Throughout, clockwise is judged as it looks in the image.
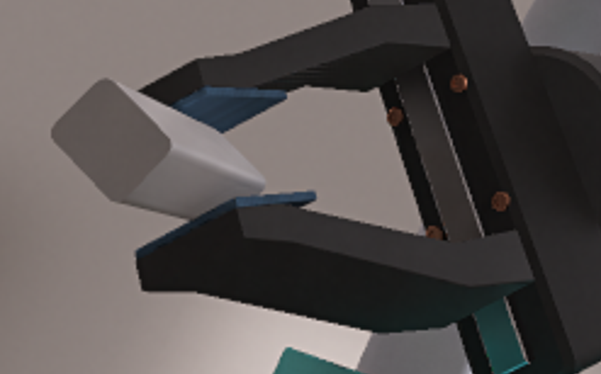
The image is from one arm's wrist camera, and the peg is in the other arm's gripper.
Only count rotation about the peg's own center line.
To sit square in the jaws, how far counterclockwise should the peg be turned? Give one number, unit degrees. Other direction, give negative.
-27
